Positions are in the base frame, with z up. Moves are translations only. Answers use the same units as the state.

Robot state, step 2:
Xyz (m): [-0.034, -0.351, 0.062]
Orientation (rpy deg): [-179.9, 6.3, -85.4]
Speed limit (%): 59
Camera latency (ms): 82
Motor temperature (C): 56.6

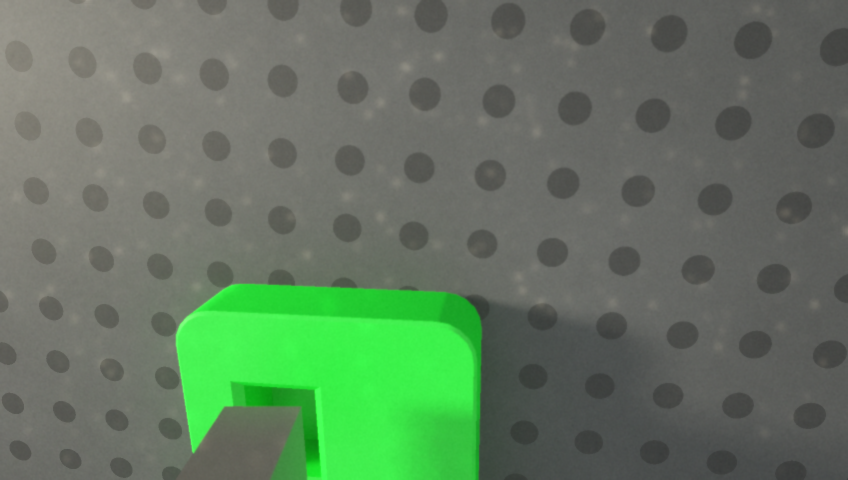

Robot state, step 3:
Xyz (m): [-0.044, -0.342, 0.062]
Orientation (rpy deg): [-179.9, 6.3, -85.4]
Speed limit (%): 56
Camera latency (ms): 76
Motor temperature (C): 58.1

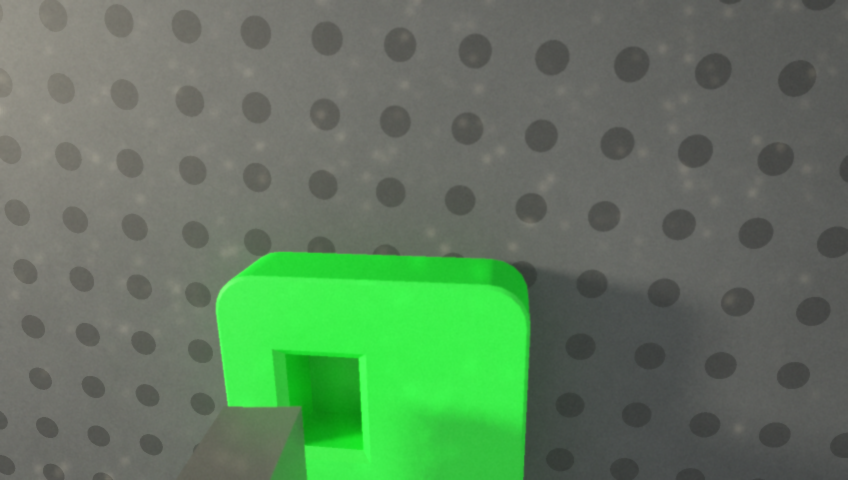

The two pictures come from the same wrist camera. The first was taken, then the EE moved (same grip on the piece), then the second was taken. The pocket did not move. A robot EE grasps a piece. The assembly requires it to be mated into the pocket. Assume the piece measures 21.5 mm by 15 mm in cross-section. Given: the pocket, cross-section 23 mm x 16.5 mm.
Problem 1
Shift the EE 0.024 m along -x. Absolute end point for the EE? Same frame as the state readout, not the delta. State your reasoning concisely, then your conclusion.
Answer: Now at [-0.044, -0.342, 0.062]
Move by [-0.024, 0.000, 0.000]
x: -0.044 - 0.024 = -0.068
y: -0.342 + 0.000 = -0.342
z: 0.062 + 0.000 = 0.062
Answer: [-0.068, -0.342, 0.062]

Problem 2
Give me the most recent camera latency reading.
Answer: 76 ms

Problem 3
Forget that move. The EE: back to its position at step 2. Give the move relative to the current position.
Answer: [0.010, -0.009, 0.000]
